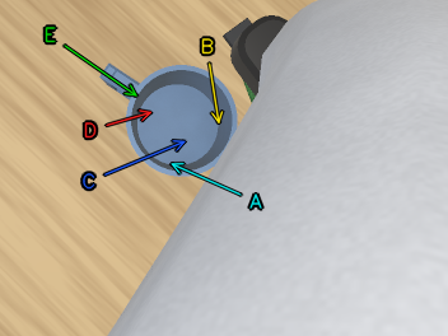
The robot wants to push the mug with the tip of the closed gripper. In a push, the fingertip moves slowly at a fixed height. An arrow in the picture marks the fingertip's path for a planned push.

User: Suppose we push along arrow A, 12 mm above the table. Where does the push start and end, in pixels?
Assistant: From (240, 194) to (172, 164)

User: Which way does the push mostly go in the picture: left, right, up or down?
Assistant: left

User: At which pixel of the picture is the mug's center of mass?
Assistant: (172, 118)

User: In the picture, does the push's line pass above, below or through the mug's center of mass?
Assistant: Below it

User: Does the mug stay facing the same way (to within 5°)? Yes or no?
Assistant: No
